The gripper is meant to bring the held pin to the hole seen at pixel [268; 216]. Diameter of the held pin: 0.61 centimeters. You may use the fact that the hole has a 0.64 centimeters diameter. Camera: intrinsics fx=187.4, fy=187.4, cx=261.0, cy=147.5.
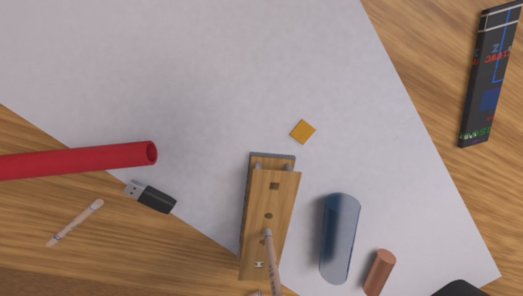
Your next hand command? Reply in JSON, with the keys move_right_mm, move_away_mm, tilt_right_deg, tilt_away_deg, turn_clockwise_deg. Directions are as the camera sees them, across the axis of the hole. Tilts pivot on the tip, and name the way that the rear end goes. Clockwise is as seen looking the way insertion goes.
{"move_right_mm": 2.8, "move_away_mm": -12.4, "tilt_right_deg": 0, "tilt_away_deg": 0, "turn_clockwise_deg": 0}
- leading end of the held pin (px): (267, 231)
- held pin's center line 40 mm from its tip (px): (275, 286)
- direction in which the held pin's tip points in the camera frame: [-0.10, -0.39, 0.92]
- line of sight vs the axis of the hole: 44°
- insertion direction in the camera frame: [-0.10, -0.39, 0.92]
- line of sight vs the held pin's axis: 48°
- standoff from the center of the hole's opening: 2.4 mm
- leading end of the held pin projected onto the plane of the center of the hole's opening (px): (266, 229)
